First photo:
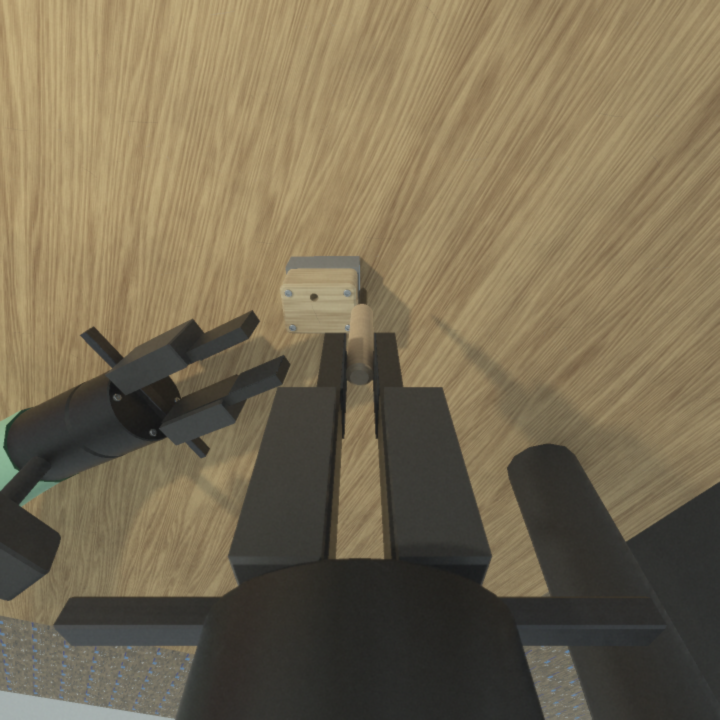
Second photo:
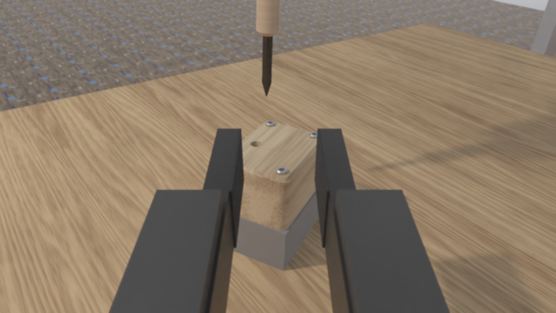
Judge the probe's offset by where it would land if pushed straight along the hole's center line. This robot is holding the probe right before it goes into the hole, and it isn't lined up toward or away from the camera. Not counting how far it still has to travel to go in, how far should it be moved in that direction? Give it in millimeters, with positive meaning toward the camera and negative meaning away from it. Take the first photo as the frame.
-18 mm

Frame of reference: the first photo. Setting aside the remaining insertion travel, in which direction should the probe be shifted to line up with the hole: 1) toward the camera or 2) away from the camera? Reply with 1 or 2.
2

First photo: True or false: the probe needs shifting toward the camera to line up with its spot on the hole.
False

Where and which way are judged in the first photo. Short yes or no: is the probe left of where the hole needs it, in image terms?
No
